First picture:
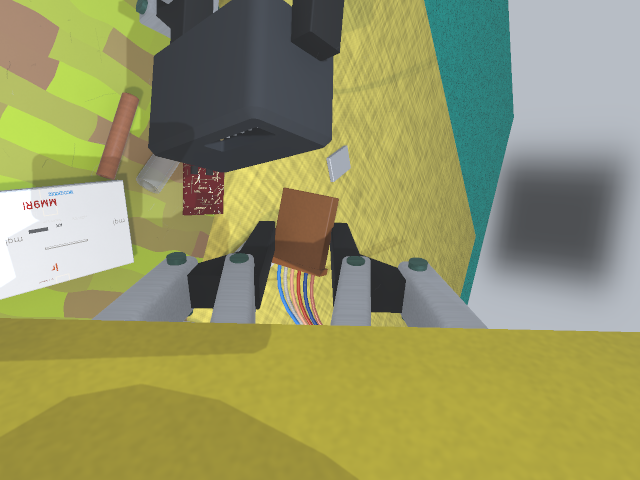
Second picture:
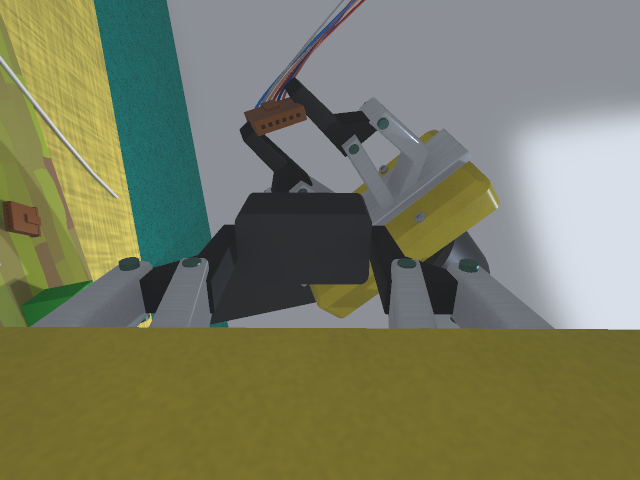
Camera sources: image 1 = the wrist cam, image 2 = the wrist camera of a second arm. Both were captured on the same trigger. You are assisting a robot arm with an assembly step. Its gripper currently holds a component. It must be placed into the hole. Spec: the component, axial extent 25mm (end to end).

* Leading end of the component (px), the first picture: [310, 192]
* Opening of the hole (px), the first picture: [238, 140]
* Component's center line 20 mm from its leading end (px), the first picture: [298, 254]
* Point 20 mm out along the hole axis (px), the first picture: [234, 233]
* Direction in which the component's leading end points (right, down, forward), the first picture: [0.20, -0.97, -0.12]
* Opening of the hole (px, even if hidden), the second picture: [323, 233]
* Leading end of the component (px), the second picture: [280, 121]
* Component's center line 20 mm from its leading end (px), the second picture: [271, 113]
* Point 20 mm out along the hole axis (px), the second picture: [323, 215]
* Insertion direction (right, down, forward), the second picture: [0.00, 0.39, -0.92]
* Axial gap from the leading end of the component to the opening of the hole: 0.002 m
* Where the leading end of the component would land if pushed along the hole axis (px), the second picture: [280, 121]
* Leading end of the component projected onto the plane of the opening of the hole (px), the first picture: [311, 184]

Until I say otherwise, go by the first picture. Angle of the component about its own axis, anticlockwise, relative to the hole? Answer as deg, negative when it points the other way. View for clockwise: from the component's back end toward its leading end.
-16

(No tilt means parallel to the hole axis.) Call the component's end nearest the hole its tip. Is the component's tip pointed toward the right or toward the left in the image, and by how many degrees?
Toward the right, 9°

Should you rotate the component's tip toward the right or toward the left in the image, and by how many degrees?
Toward the left, 9°

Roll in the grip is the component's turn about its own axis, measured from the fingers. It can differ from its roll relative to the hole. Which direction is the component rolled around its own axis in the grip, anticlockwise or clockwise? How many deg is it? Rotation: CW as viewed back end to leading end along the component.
Anticlockwise, 26 deg

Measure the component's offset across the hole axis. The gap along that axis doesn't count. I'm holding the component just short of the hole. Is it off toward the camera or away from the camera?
It's off away from the camera.

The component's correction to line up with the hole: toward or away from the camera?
Toward

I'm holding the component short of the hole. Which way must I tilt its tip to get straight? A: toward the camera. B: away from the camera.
B

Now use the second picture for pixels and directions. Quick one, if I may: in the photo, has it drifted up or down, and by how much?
Up, 40 mm

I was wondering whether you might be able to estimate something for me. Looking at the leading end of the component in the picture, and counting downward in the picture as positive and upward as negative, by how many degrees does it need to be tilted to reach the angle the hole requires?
-2°

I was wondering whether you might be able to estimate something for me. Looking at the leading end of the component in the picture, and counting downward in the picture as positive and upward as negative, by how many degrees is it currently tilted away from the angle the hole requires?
+2°
